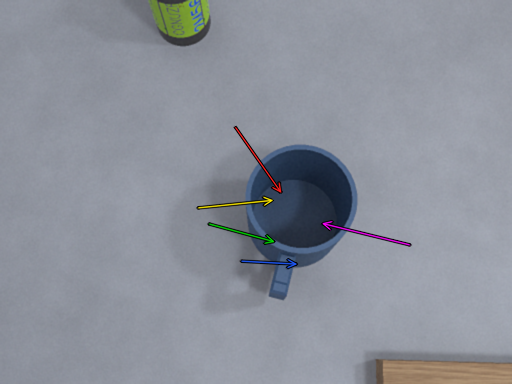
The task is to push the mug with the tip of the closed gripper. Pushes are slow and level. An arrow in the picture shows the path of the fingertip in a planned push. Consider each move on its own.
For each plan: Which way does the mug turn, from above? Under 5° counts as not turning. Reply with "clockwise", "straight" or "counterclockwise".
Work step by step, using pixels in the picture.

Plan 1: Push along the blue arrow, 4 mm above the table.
Center of mass: (295, 220)
Path: (241, 261) to (295, 264)
Looking along the push, its line passes 29 mm right of the center of mass.
Pushing on the right turns it counterclockwise.
Answer: counterclockwise

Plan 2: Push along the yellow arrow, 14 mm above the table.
Center of mass: (295, 220)
Path: (198, 207) to (271, 200)
Looking along the push, its line passes 22 mm left of the center of mass.
Pushing on the left turns it clockwise.
Answer: clockwise
